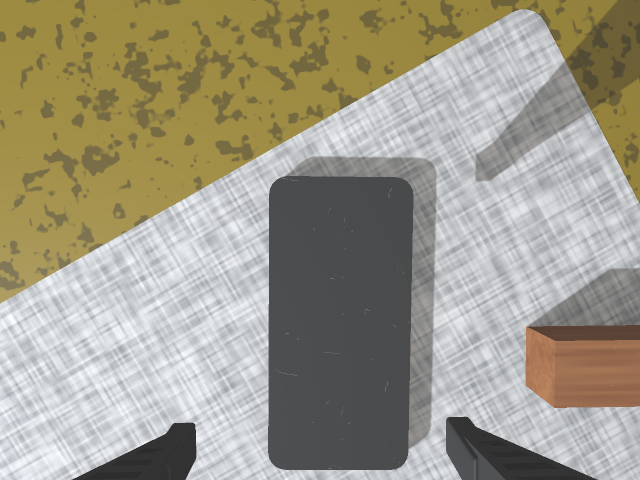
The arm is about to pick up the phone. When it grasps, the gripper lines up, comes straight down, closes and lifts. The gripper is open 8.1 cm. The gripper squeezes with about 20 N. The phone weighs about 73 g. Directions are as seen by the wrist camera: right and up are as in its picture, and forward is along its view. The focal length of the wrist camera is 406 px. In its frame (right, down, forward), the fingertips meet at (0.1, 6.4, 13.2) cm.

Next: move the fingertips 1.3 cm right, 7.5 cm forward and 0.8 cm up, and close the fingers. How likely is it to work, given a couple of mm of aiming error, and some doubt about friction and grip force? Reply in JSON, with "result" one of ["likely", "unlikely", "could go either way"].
{"result": "could go either way"}

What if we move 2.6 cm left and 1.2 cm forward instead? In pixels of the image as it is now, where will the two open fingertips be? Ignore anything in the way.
(134, 424) and (362, 419)

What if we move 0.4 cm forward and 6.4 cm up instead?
(200, 243) and (441, 239)

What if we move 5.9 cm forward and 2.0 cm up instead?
(234, 336) and (406, 333)
